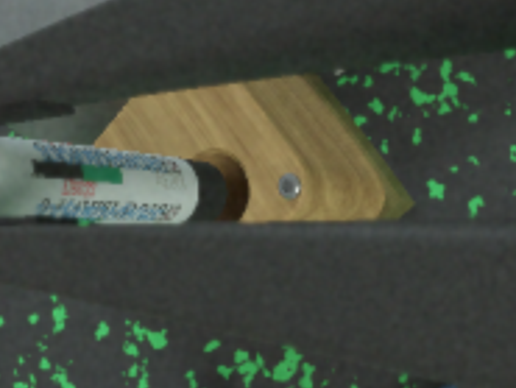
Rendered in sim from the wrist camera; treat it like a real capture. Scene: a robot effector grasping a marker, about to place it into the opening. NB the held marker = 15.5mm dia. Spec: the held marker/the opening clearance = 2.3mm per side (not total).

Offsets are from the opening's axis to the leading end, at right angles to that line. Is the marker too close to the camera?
Yes.

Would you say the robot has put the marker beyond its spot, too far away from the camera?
No
